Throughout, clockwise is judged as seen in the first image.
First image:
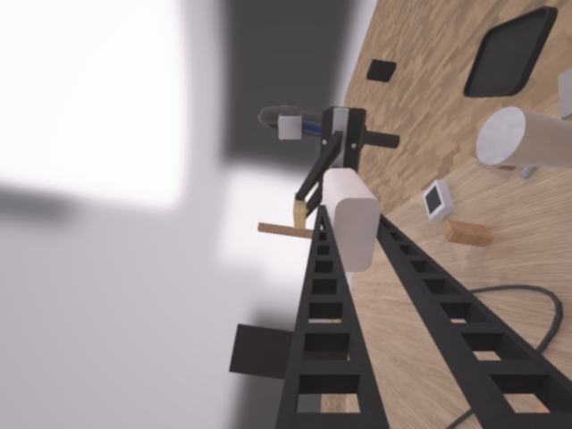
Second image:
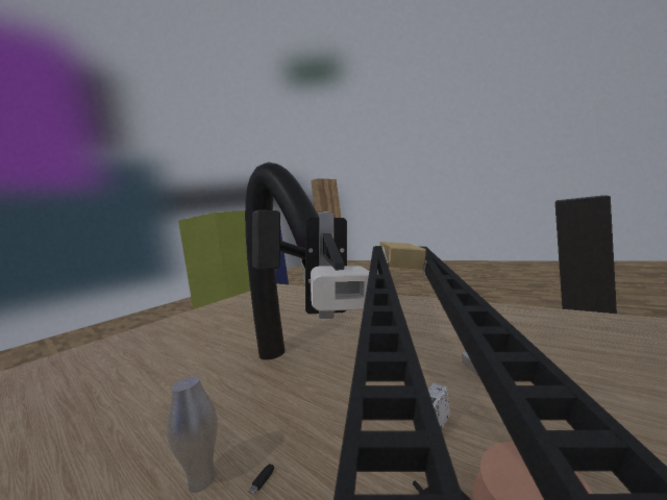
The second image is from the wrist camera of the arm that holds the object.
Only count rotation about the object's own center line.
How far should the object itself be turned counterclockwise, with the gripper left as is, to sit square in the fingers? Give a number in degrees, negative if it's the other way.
-4
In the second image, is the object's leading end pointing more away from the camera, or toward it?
Away
